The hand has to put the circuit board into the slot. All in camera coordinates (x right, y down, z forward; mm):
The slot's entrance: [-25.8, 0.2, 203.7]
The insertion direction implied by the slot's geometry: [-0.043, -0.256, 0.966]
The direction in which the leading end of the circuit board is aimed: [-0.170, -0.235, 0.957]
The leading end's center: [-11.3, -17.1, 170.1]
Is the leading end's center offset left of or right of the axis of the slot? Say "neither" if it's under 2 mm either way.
Right
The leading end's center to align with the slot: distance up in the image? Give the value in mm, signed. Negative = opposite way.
-25.3
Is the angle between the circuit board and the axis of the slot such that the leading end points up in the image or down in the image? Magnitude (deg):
Down, 1 degree
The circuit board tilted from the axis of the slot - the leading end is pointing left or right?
Left
